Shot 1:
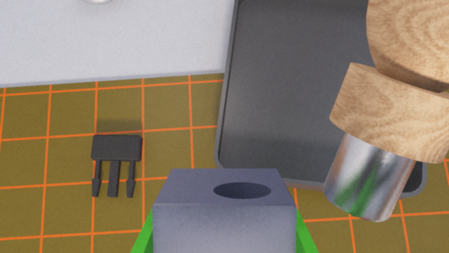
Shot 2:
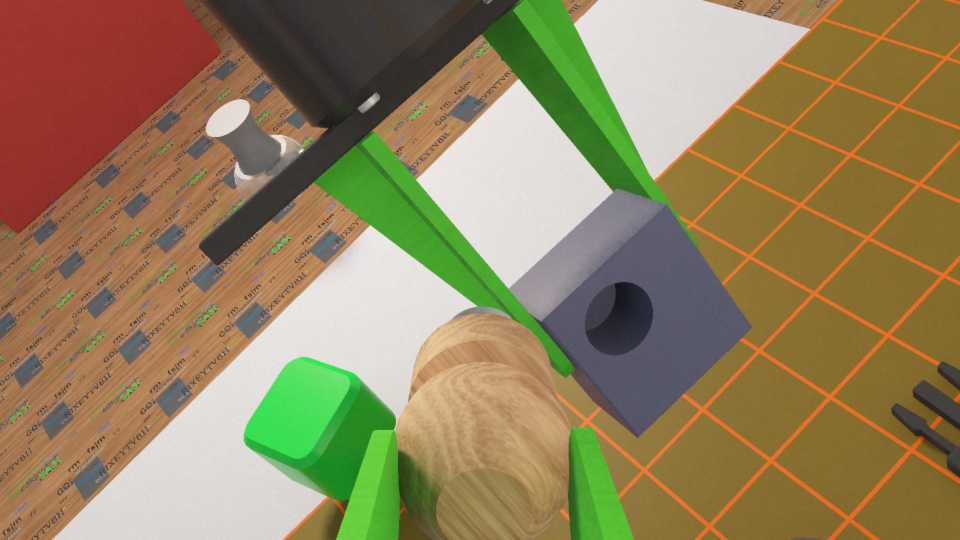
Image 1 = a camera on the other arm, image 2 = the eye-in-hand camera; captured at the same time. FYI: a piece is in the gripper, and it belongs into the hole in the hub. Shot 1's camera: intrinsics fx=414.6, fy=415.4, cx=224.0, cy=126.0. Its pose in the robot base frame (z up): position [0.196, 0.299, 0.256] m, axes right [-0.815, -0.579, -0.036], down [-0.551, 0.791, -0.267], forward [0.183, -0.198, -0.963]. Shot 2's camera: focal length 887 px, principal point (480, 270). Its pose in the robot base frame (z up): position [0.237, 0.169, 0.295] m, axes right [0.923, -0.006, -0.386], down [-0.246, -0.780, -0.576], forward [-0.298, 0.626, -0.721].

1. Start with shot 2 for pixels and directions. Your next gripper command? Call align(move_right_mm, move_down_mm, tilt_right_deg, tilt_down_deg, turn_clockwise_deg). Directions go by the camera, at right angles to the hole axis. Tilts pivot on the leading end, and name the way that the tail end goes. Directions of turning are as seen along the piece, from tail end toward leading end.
align(34.1, -0.9, 19, -3, 0)
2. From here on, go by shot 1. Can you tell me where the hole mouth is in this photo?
(242, 190)
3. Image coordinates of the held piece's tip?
(354, 202)
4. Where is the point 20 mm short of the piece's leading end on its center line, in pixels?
(387, 129)
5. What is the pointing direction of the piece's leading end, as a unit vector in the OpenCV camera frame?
[-0.29, 0.91, 0.29]
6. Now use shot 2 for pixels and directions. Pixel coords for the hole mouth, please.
(619, 319)
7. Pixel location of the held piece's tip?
(481, 343)
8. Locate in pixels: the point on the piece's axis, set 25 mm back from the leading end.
(482, 393)
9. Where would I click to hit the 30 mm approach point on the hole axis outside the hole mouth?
(692, 362)
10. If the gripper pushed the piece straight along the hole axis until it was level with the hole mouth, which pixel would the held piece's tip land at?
(477, 338)
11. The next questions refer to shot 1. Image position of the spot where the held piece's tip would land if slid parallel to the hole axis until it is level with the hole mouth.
(354, 213)
